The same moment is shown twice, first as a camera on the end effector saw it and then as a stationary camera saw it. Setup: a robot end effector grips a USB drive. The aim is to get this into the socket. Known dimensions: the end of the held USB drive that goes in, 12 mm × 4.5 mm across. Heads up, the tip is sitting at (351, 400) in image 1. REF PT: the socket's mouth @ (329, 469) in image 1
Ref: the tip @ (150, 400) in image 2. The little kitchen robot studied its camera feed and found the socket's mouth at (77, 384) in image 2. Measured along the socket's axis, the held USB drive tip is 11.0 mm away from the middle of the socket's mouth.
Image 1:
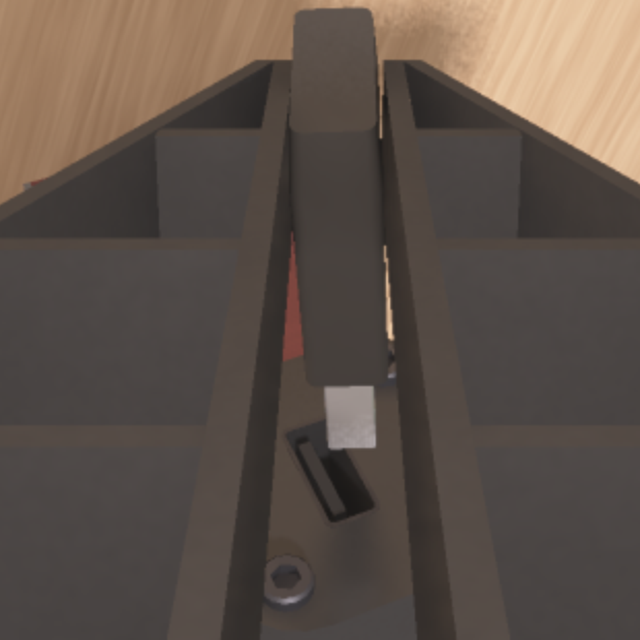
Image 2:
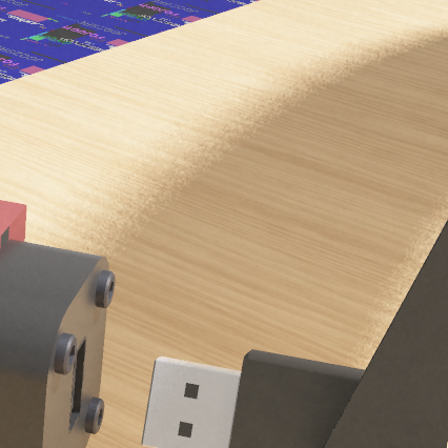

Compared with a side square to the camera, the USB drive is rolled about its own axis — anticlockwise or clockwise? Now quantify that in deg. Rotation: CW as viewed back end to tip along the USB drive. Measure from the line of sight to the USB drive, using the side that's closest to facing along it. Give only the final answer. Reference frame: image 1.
2.1° clockwise
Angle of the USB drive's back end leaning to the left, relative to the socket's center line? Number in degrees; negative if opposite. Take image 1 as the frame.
1.5
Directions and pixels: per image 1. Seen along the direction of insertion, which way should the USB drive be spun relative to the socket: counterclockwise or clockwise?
It should be spun counterclockwise.
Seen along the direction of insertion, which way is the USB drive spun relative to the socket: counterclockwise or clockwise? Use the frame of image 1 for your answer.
It's spun clockwise.
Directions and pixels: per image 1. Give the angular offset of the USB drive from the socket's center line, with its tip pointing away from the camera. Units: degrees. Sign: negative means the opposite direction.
0.7
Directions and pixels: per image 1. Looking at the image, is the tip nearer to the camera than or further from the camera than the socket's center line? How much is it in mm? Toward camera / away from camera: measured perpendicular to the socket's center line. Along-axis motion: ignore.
0 mm
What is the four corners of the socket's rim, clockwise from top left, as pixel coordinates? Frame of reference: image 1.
(284, 433), (328, 418), (377, 507), (330, 524)
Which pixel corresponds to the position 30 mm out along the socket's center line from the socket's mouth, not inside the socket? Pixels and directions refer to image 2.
(287, 428)
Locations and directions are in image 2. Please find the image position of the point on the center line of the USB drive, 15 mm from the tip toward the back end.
(257, 420)
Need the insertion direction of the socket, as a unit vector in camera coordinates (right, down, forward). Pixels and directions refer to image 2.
[-0.96, -0.16, 0.21]
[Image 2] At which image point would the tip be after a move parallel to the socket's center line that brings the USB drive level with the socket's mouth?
(73, 384)
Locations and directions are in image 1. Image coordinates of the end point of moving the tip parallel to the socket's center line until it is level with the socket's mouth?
(352, 472)
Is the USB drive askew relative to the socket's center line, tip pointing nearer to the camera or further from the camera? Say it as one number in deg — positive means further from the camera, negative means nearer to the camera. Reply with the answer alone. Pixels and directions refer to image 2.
-1.4
